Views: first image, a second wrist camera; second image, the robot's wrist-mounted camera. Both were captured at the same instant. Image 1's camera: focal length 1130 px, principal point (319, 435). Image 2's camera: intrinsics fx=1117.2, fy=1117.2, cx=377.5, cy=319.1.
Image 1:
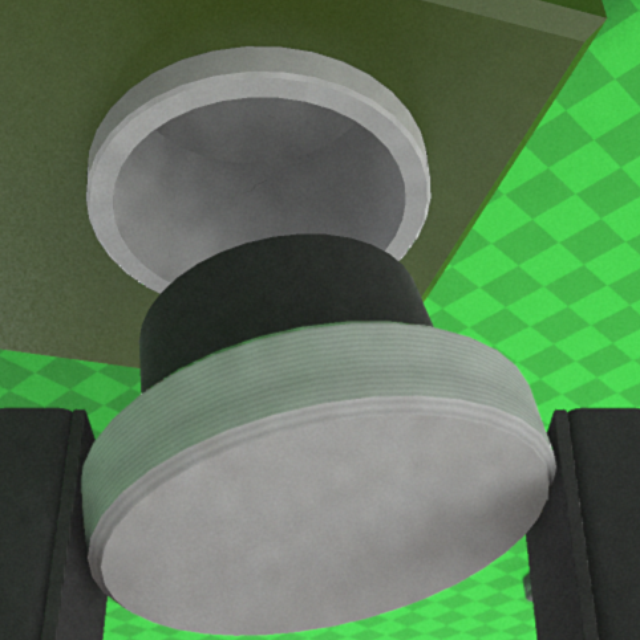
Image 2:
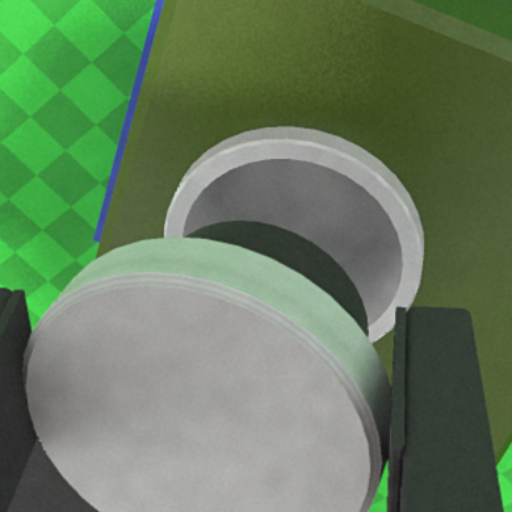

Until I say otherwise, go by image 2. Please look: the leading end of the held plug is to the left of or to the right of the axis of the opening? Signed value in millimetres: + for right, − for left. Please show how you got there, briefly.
Leading end at (261, 316), opening at (291, 258)
Gap along the axis ≈ 15.2 mm
Pushed straight in, it lands at (281, 251)
Its miss has a component of 11.9 px left
Scale that way ≈ 7.35 px/mm
Offset = 11.9 / 7.35 = 1.6 mm
Answer: -1.6
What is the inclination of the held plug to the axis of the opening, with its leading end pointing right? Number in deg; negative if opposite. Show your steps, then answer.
Leading end at (261, 316)
20 mm back along its center line: (205, 417)
If it were straight, that would be at (229, 421)
The difference has a component of 23.9 px left
At about 9.04 px/mm, that's 23.9 / 9.04 = 2.6 mm
Its back end leans asin(2.6 / 20) = 7° that way, so its leading end points right
Answer: +7
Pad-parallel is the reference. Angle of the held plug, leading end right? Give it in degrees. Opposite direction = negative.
+11
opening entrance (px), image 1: (260, 211)
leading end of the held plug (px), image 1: (281, 331)
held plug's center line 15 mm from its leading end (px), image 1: (310, 460)
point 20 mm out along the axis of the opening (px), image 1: (268, 366)
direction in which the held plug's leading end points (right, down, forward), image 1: [-0.20, -0.83, 0.51]
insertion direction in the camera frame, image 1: [-0.06, -0.85, 0.53]
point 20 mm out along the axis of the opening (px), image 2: (266, 346)
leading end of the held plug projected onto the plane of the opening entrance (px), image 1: (274, 216)
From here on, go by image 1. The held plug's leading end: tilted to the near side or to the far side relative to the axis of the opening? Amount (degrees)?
0 deg
